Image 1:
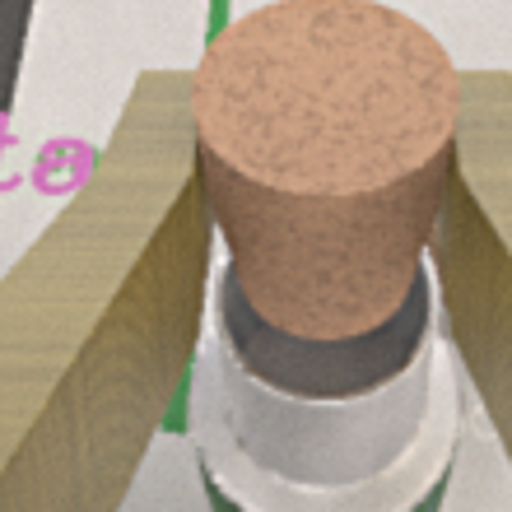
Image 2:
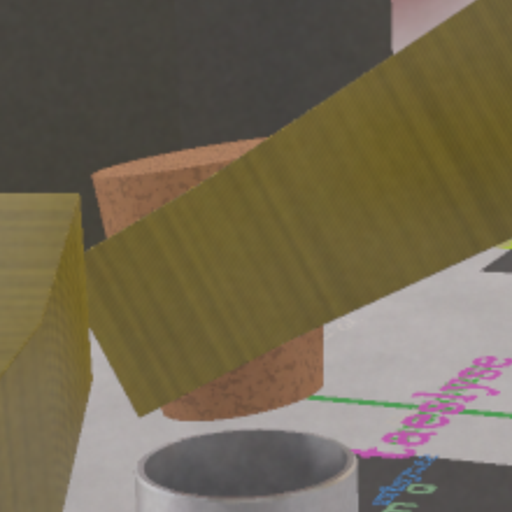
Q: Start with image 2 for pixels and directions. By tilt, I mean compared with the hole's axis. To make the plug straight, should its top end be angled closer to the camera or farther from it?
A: It should be angled closer to the camera.
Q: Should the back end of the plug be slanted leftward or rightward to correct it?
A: It should be slanted rightward.
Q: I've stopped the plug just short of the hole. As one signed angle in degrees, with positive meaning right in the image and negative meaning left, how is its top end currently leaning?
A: -8°
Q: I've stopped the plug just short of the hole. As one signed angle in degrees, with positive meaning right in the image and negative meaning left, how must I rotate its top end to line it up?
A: 8°
